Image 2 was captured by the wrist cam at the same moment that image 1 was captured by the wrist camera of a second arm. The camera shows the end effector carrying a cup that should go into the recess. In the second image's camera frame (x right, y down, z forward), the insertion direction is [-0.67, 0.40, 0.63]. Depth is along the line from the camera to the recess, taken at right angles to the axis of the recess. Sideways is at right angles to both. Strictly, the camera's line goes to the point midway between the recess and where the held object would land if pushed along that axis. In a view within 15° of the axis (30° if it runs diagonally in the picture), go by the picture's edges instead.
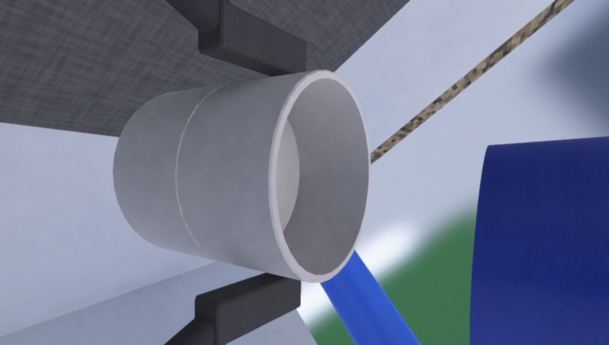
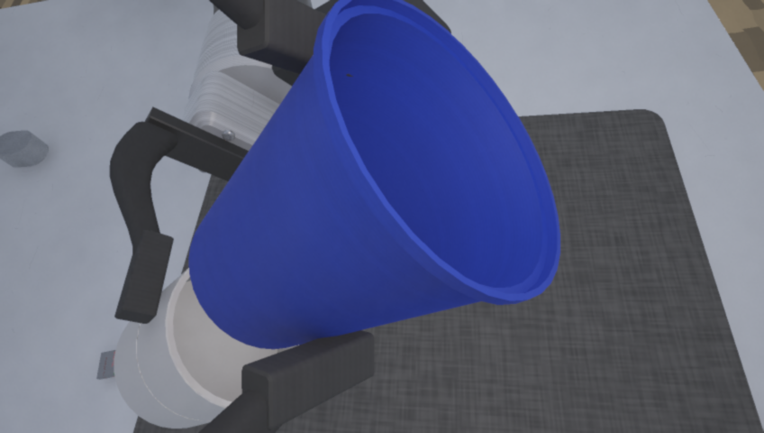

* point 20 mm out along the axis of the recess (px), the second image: [284, 305]
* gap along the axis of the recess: 0.0345 m
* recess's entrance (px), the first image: [333, 177]

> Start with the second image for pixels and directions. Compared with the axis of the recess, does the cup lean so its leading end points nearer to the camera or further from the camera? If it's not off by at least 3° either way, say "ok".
ok
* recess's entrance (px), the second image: [251, 322]
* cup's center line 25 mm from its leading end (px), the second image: [324, 231]
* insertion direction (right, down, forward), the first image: [-0.85, -0.04, 0.53]
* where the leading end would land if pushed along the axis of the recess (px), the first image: [327, 229]
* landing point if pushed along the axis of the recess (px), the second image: [214, 305]
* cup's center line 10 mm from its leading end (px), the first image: [545, 259]
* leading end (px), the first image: [482, 250]
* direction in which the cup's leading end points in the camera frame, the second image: [-0.65, 0.40, 0.64]
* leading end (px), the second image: [270, 268]

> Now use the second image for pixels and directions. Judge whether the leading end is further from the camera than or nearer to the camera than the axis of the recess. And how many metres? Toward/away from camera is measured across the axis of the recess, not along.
nearer, 0.0080 m

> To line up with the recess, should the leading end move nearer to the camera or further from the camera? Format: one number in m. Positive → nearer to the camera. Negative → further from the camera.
-0.0080
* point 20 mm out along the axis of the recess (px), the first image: [413, 180]
